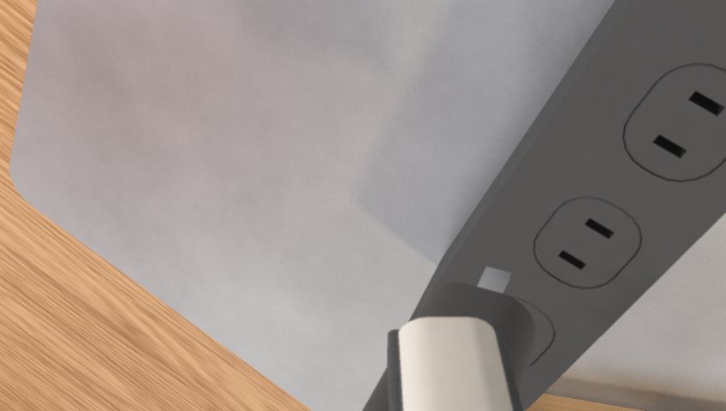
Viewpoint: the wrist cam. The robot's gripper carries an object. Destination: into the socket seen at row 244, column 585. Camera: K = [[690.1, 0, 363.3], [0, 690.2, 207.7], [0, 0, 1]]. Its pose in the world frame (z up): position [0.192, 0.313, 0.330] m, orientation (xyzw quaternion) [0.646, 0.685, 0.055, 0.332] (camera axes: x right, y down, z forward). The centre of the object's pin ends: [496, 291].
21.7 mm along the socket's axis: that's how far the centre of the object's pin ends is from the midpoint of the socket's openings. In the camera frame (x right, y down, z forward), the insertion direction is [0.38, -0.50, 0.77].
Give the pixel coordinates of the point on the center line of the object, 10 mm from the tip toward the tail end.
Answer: [485, 315]
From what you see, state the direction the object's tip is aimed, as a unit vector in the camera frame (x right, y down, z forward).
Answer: [0.40, -0.49, 0.77]
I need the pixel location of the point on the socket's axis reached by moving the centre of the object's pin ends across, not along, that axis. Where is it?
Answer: [573, 294]
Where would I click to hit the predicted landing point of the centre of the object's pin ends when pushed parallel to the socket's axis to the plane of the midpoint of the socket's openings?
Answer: [514, 244]
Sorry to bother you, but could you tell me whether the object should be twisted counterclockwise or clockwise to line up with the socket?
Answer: Clockwise
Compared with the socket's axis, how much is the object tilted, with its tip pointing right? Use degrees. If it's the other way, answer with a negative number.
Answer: 1
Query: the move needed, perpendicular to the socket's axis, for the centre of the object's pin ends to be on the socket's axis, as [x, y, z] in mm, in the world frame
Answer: [-3.9, 18.5, 0.0]
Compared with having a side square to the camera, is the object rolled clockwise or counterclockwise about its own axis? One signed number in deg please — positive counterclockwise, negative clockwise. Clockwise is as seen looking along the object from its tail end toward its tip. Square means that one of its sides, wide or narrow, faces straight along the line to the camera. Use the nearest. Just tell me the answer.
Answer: 12
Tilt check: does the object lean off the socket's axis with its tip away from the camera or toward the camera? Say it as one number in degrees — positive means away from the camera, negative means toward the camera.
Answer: 0
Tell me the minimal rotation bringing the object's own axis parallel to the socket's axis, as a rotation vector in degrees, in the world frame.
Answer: [-1, 1, 0]
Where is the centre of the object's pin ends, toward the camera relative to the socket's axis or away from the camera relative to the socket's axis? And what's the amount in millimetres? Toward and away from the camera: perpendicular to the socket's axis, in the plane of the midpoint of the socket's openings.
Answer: away, 6.8 mm
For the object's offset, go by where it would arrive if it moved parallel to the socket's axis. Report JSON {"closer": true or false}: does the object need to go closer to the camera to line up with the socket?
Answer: {"closer": true}
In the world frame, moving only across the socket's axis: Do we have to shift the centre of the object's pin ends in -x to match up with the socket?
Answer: yes
